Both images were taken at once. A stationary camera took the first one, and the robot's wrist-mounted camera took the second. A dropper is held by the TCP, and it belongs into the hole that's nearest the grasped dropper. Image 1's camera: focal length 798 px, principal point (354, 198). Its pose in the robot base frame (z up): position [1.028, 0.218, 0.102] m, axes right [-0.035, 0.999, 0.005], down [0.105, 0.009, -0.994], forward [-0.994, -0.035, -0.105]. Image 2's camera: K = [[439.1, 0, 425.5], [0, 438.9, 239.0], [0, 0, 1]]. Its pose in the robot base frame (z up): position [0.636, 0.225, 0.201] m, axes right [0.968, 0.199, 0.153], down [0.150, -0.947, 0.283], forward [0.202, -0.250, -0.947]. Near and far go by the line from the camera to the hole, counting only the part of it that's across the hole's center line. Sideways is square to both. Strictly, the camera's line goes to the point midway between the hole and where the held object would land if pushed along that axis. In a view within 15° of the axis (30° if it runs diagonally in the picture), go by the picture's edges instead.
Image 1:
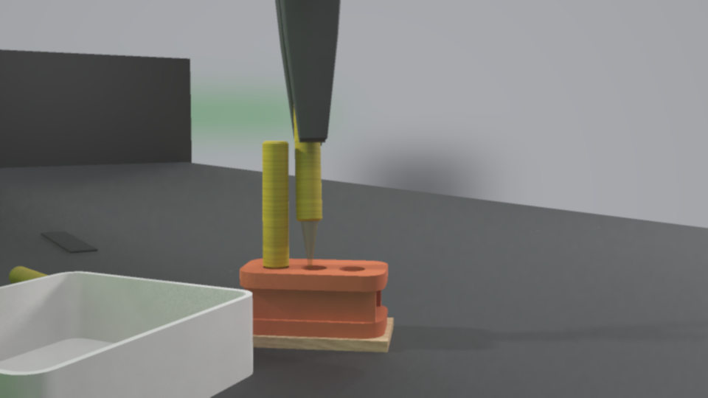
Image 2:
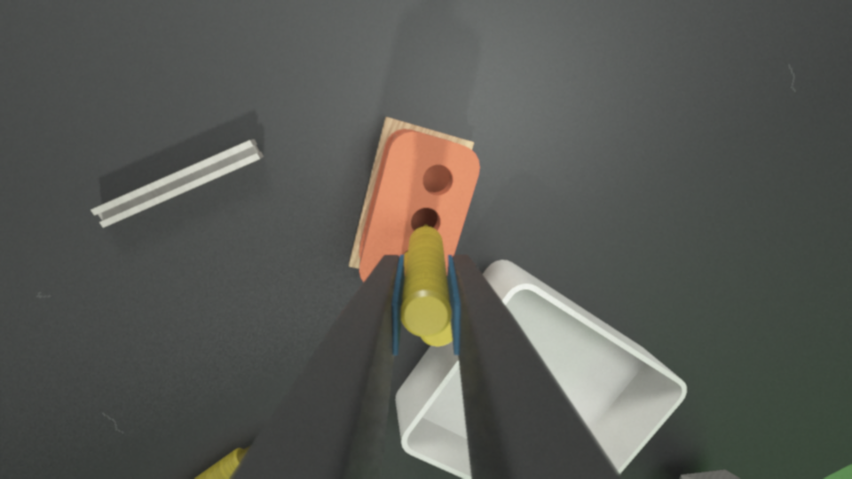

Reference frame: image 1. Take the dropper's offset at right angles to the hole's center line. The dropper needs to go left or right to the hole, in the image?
Right
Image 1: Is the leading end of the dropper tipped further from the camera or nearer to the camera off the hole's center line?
Nearer
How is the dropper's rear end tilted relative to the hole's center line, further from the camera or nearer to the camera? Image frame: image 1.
Further
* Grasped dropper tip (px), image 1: (310, 267)
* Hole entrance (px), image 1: (313, 267)
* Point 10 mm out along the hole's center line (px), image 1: (313, 246)
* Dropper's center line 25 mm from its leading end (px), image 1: (308, 212)
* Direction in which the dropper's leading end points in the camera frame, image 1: [0.02, 1.00, -0.05]
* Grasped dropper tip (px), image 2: (426, 226)
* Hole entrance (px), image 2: (425, 222)
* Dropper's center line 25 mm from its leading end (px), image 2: (426, 245)
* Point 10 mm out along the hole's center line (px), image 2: (429, 228)
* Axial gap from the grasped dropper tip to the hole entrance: 0.3 mm
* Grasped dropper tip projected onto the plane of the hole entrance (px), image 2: (425, 226)
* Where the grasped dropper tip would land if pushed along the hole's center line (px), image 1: (310, 268)
